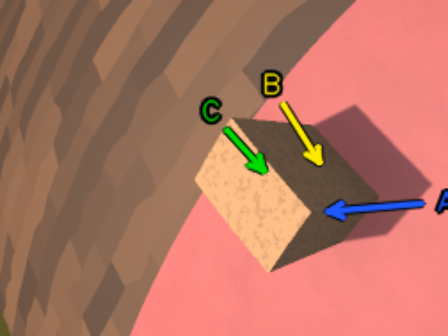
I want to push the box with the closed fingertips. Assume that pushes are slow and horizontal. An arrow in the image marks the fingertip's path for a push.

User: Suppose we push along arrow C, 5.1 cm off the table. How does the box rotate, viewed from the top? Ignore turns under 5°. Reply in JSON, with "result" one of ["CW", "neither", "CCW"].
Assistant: {"result": "neither"}
